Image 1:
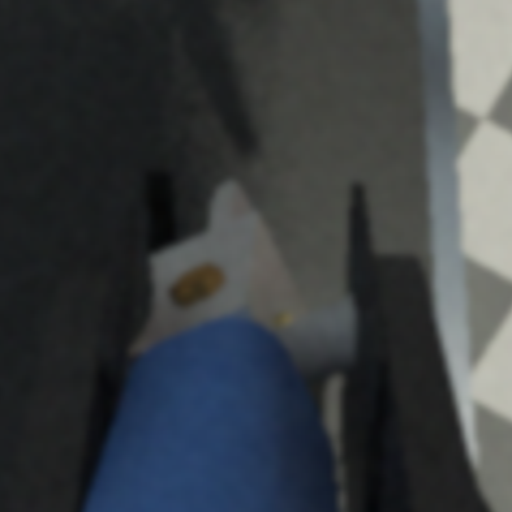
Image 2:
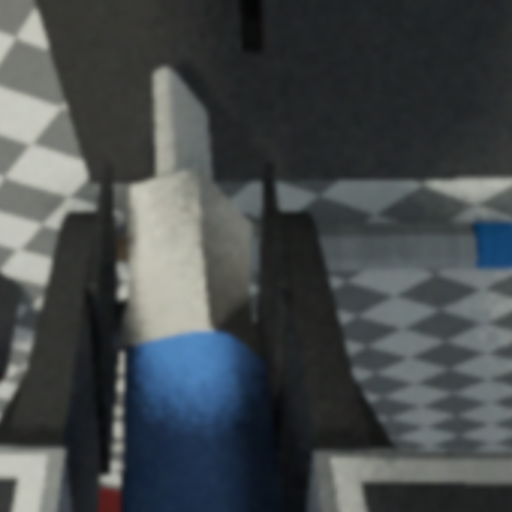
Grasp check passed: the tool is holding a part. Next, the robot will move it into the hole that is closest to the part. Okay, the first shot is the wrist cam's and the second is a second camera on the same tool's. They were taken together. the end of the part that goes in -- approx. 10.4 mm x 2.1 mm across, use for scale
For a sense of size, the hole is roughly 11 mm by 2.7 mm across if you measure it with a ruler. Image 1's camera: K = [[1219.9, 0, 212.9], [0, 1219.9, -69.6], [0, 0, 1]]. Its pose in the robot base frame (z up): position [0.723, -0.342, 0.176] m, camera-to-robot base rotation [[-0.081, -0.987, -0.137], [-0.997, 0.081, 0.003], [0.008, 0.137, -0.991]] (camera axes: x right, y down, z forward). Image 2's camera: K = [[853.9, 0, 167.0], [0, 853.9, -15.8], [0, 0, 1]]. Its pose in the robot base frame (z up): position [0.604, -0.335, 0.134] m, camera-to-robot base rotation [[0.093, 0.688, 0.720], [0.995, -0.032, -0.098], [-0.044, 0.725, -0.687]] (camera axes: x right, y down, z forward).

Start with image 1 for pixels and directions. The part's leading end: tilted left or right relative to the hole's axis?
Right
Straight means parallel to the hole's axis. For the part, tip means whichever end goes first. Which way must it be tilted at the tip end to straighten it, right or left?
left
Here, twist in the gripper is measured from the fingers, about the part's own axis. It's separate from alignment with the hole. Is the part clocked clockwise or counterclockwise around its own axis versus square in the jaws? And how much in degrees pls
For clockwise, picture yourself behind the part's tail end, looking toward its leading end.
26 degrees counterclockwise
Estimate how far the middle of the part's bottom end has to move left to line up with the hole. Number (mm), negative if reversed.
+8.0
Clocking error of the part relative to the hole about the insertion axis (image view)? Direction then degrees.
CCW 22 deg
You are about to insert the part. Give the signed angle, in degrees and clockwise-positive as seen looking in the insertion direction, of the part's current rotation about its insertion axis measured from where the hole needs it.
-22°
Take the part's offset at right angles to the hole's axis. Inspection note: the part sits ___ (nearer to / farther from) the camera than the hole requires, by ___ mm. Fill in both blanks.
Nearer to, 2.7 mm
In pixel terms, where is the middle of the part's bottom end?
[251, 234]
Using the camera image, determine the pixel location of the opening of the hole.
[161, 229]
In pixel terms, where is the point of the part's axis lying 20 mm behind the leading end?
[239, 346]
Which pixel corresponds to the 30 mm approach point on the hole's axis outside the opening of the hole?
[146, 396]
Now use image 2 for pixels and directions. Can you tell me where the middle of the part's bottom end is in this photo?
[180, 92]
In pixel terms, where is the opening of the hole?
[250, 25]
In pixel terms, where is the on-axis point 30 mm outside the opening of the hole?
[257, 268]
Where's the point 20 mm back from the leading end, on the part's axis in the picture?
[190, 256]
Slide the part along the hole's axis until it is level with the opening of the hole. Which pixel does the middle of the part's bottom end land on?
[183, 38]
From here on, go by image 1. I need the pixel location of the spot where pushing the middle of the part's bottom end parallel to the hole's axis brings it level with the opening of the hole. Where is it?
[248, 201]
